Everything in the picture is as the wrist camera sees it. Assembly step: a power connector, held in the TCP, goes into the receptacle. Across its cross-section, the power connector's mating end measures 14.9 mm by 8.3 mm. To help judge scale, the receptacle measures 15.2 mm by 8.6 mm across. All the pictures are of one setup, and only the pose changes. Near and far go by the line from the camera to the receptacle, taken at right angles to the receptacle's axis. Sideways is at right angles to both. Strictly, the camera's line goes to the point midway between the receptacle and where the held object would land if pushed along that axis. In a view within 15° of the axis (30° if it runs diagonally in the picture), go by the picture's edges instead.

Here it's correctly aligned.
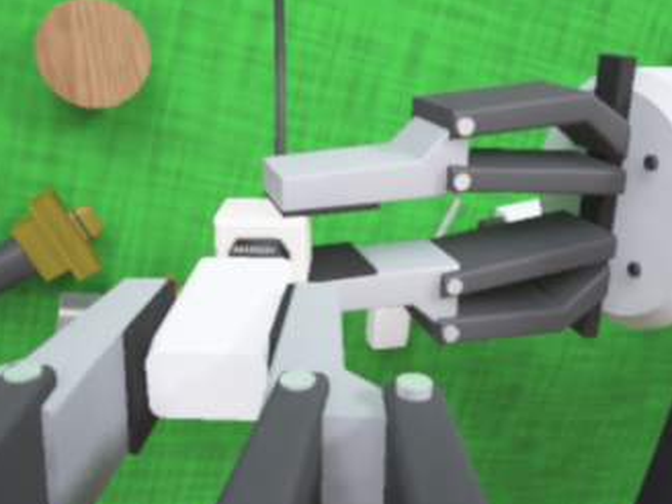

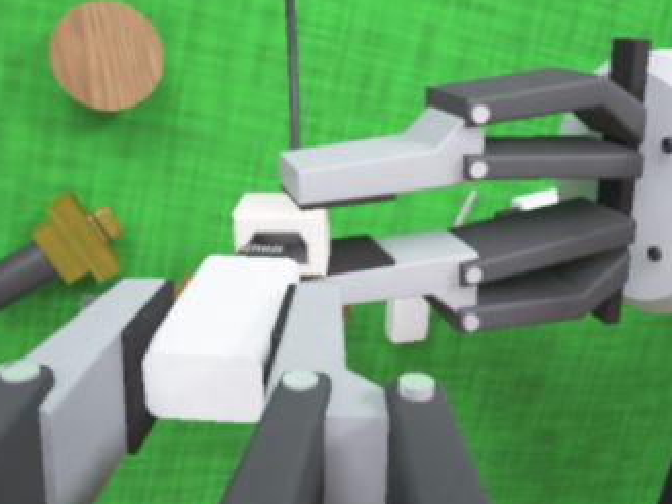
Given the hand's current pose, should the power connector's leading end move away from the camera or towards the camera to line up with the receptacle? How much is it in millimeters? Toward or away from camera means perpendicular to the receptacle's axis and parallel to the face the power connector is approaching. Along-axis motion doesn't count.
towards, 1.6 mm
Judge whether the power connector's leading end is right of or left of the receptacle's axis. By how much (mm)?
left, 2.3 mm
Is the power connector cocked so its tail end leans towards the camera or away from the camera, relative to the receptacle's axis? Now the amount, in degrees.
away, 1.4°
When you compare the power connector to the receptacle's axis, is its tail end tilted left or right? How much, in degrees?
left, 1.7°
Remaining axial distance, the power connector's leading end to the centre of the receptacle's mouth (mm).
6.1 mm

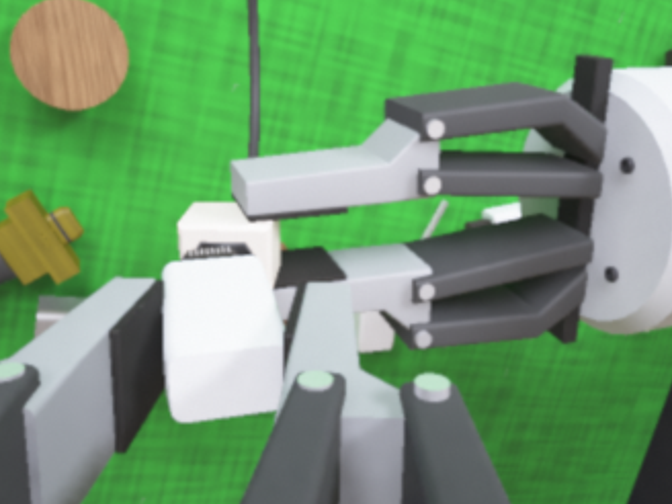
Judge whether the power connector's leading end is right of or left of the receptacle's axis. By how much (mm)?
left, 2.6 mm
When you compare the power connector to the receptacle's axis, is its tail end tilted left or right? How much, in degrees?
right, 14.1°
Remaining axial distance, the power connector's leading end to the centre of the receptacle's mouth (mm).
2.2 mm

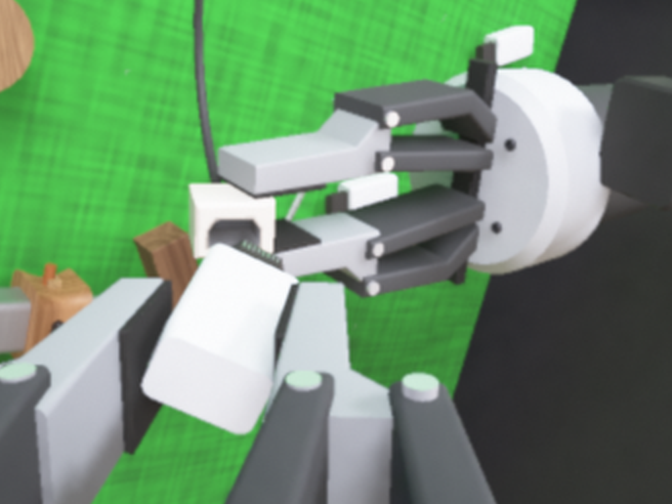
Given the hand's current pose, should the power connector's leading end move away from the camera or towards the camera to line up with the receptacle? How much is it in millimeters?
away, 4.7 mm
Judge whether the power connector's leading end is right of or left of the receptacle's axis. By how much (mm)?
right, 2.1 mm
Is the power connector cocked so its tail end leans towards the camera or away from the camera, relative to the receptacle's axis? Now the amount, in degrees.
towards, 8.9°
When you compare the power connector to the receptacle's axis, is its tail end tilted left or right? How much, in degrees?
left, 17.3°
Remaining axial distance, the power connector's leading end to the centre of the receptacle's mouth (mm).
32.2 mm

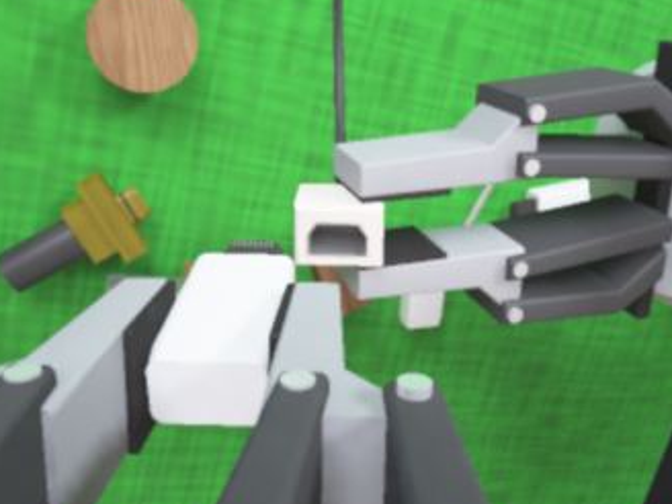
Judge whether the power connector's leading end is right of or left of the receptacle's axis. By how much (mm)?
left, 19.4 mm
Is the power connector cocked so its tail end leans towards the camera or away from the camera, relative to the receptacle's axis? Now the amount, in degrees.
away, 1.7°
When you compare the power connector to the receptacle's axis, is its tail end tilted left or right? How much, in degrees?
right, 0.5°
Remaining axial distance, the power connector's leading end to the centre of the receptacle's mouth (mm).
10.6 mm

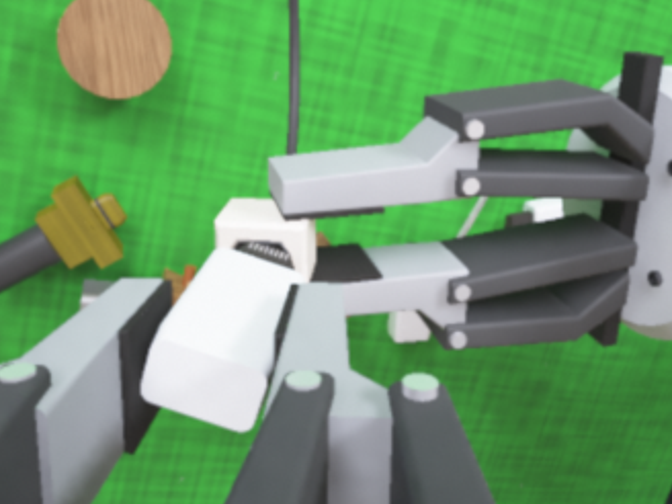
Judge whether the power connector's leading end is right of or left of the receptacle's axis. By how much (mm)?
right, 1.9 mm
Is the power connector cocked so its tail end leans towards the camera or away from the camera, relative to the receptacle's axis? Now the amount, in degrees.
towards, 1.4°
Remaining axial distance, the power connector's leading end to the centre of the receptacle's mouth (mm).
2.2 mm

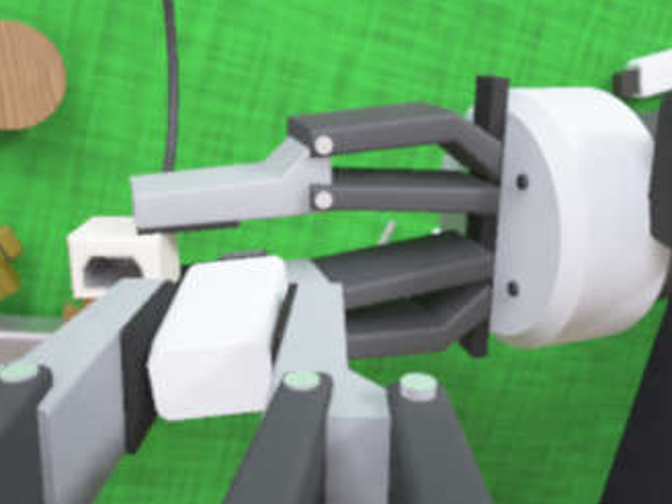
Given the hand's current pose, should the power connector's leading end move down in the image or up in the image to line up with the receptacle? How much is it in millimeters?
down, 3.1 mm
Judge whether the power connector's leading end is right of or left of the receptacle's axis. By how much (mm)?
right, 34.4 mm
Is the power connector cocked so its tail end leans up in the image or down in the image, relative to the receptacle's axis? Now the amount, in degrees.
down, 0.1°
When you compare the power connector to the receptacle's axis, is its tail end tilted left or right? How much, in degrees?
right, 3.8°
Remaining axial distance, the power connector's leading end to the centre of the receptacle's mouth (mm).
3.1 mm
